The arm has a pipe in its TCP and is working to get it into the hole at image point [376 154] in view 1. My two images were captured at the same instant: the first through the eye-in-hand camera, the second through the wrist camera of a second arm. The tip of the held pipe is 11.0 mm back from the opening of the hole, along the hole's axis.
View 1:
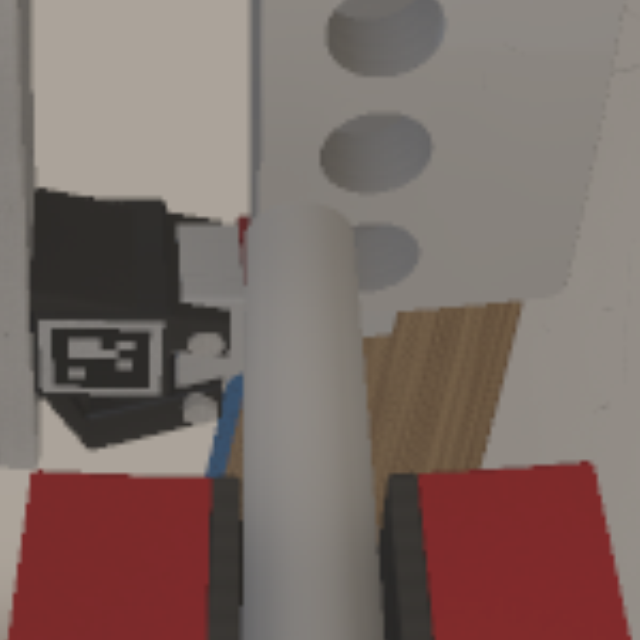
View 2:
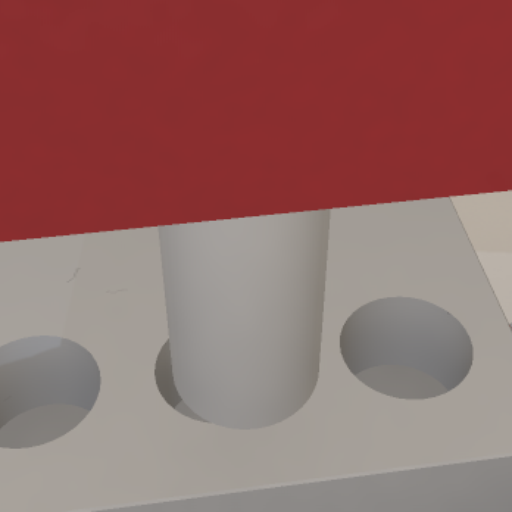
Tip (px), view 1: (299, 239)
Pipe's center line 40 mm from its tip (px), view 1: (311, 580)
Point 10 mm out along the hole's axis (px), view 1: (389, 219)
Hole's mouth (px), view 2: (222, 366)
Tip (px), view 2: (246, 364)
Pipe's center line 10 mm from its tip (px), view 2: (244, 276)
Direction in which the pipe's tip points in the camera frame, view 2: [-0.01, 0.76, 0.65]
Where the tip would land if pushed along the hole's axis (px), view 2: (248, 452)
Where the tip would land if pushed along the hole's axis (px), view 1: (290, 166)
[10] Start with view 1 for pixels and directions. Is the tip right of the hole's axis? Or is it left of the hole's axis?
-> Left
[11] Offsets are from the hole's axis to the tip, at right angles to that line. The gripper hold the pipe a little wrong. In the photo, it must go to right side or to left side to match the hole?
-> Right side
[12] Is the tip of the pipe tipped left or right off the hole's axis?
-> Right
